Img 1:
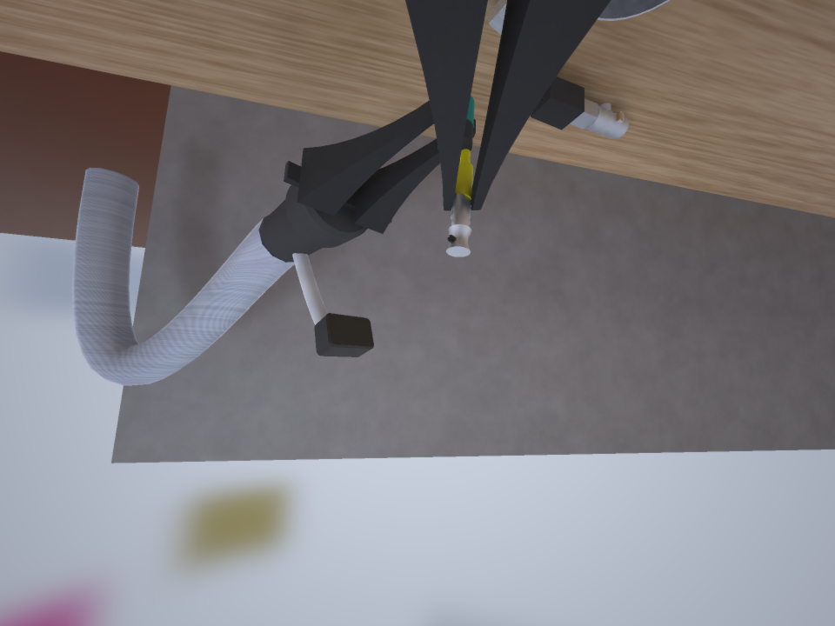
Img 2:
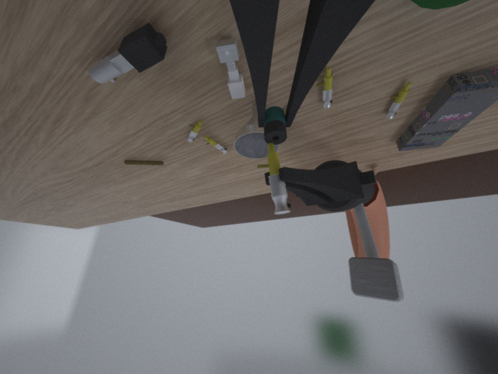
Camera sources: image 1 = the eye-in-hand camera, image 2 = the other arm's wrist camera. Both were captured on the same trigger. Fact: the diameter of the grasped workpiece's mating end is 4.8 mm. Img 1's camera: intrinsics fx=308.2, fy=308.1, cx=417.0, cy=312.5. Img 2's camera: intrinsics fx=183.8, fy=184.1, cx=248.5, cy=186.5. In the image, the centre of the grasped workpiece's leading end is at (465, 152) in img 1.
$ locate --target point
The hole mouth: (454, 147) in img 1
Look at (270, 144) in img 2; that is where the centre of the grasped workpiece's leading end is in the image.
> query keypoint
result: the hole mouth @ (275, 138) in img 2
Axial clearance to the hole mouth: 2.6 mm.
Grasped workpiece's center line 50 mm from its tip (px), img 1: (458, 245)
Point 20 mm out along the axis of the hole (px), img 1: (452, 185)
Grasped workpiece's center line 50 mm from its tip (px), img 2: (281, 208)
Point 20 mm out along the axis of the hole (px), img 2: (277, 161)
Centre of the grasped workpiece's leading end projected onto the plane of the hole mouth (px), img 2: (270, 141)
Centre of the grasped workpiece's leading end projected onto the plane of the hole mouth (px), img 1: (465, 147)
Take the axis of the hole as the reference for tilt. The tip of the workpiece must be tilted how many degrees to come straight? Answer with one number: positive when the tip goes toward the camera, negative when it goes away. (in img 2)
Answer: -4.6°
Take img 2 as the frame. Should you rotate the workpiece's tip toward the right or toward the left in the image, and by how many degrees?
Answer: Toward the right, 5.2°
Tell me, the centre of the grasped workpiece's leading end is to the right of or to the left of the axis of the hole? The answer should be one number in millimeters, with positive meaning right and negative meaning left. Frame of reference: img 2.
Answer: -4.2
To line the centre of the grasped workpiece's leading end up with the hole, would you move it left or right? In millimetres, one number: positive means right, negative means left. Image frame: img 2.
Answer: 4.2
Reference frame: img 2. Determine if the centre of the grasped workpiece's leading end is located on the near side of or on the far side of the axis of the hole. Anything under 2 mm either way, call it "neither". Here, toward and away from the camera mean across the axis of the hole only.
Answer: Far side
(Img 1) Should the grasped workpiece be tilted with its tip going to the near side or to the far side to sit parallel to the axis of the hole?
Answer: Near side
